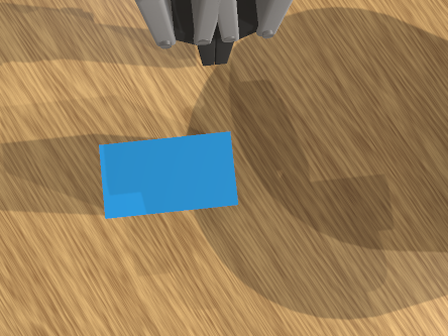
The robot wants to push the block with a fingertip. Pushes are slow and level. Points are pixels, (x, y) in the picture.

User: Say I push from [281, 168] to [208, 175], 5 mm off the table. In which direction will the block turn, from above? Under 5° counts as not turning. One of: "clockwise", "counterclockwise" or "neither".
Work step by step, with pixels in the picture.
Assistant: In the picture, it goes mostly left.
The center of mass is at [171, 177].
The push's line passes through the center of mass.
Pushing left, through the center of mass, slides it with almost no turn.
Answer: neither
